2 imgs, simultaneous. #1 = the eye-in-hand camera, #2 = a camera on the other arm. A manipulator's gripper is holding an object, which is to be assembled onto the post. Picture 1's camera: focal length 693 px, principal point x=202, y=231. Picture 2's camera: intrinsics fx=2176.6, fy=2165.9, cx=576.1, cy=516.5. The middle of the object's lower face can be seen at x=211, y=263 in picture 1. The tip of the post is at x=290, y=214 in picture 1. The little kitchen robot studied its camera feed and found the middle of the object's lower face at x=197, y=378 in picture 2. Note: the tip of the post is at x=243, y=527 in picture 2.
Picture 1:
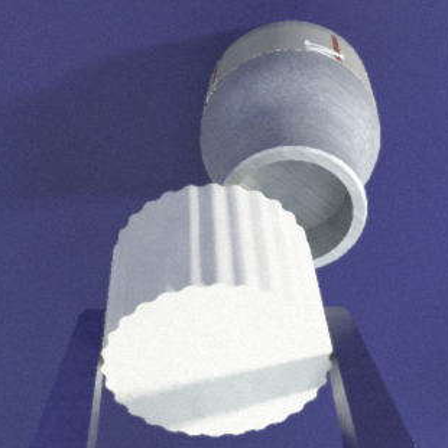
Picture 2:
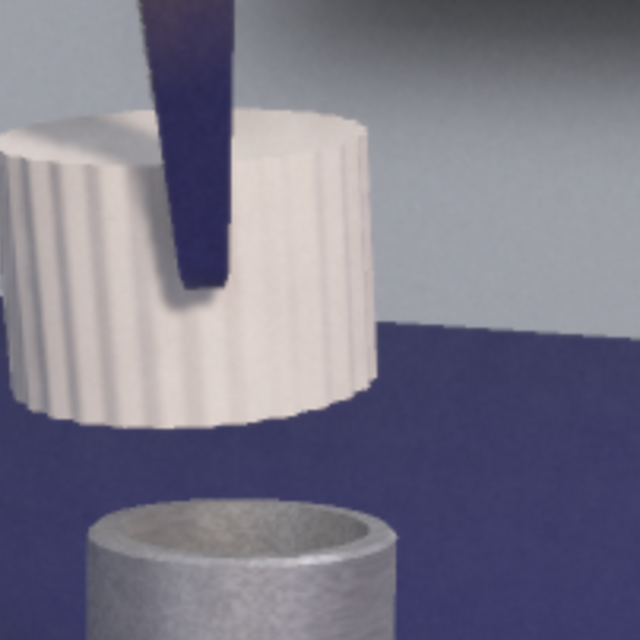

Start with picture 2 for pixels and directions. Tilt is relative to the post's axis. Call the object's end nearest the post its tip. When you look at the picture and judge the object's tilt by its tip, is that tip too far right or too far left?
The tip is too far right.

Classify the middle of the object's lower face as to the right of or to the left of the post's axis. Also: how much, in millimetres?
5 mm left

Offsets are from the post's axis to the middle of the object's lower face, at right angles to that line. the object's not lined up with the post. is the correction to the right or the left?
to the right

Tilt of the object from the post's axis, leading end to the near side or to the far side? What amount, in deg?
7 degrees to the far side

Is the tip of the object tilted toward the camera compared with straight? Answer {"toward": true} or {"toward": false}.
{"toward": false}

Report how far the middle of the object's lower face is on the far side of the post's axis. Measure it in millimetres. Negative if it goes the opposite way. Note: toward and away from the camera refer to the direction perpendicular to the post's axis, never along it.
16

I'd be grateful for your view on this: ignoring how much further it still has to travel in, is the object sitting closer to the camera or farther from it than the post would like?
farther
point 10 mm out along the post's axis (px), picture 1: x=291, y=241
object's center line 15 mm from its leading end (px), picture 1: x=214, y=317
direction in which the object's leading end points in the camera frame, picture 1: [-0.02, -0.63, 0.78]
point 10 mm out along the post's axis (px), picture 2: x=245, y=433
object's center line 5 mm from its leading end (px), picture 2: x=194, y=334
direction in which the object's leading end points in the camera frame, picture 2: [0.01, 0.95, 0.32]
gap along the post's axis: 14 mm
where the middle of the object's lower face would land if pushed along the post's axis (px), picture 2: x=196, y=498
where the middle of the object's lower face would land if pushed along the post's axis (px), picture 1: x=216, y=226
